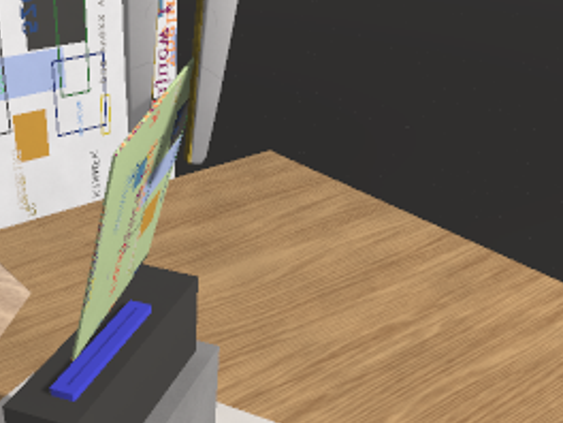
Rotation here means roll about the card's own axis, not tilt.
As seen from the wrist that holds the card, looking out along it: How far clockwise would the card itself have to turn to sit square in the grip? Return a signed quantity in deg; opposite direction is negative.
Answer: -29
